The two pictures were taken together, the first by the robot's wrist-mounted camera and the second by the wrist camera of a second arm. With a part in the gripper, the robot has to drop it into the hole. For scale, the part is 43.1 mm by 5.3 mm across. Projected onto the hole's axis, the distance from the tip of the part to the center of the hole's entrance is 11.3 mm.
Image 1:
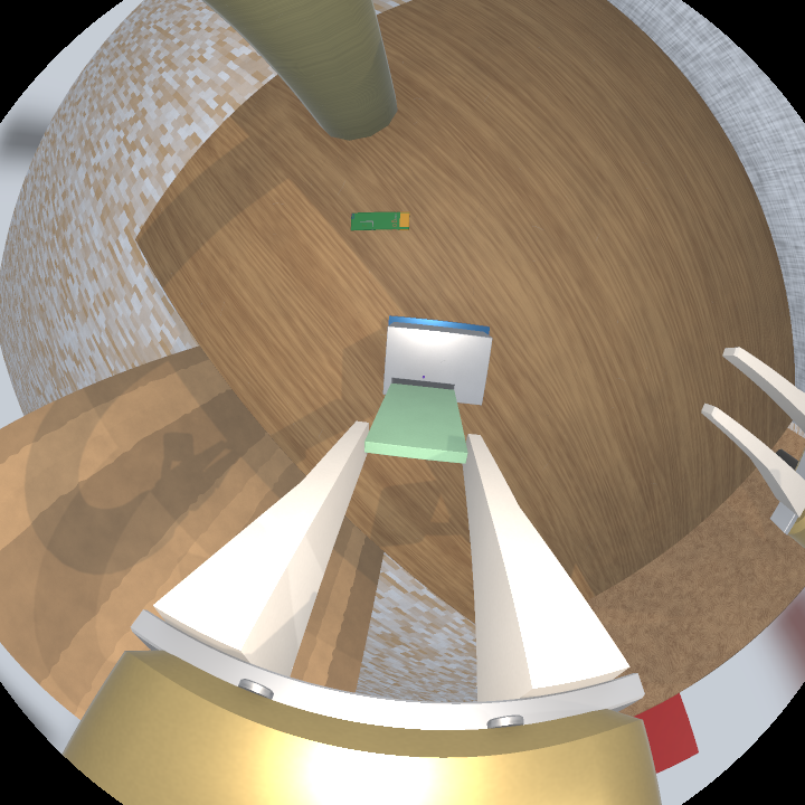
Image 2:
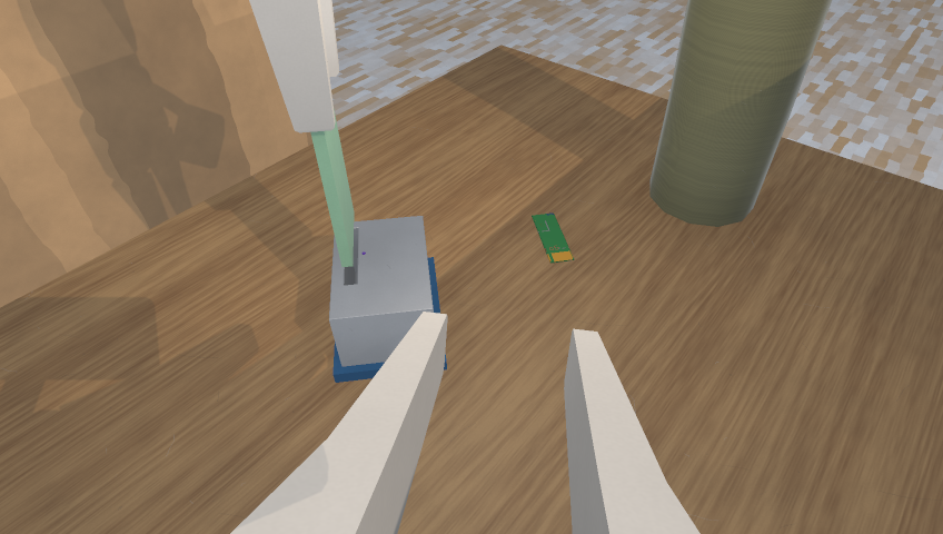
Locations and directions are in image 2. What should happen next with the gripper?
It's lined up and straight, so slide it straight in.
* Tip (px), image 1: (422, 390)
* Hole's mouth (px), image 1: (422, 385)
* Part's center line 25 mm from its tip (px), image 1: (421, 402)
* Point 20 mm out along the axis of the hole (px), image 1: (421, 394)
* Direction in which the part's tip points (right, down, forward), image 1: [0.09, -0.34, 0.94]
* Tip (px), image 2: (348, 238)
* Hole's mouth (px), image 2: (351, 254)
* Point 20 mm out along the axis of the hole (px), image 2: (345, 225)
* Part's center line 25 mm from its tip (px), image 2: (340, 199)
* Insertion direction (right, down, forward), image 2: [0.00, 0.72, 0.70]
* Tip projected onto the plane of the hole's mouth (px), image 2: (351, 254)
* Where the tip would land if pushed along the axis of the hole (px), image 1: (422, 385)
